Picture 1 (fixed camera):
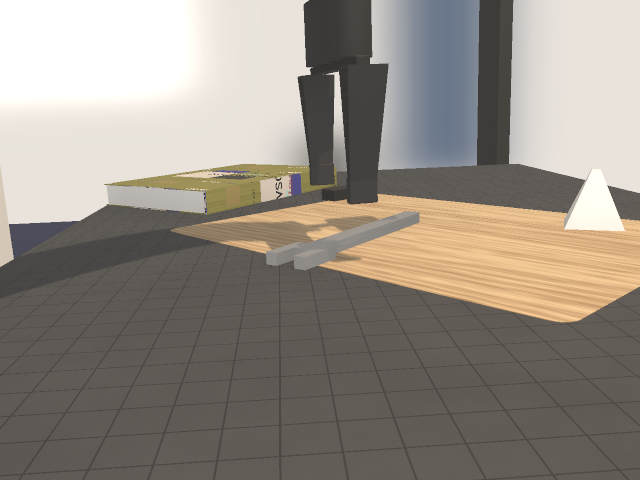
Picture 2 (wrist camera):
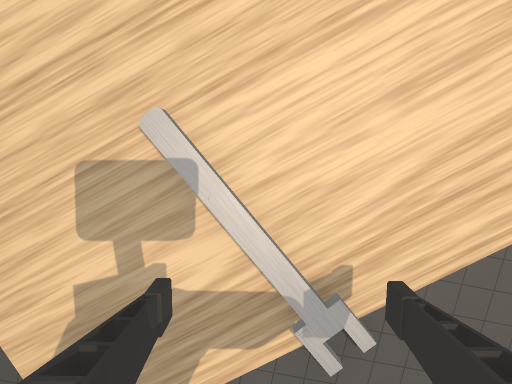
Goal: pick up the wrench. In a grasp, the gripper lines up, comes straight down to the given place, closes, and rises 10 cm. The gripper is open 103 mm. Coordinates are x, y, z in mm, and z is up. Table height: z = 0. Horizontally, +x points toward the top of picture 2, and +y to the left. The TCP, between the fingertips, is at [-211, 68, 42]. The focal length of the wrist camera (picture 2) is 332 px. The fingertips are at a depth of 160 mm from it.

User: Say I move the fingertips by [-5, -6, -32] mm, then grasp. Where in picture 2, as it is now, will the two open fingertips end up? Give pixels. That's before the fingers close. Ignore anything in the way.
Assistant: [197, 280] and [375, 282]

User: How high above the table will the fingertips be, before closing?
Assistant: 10 mm

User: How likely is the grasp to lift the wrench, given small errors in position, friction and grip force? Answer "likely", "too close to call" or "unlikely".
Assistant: too close to call
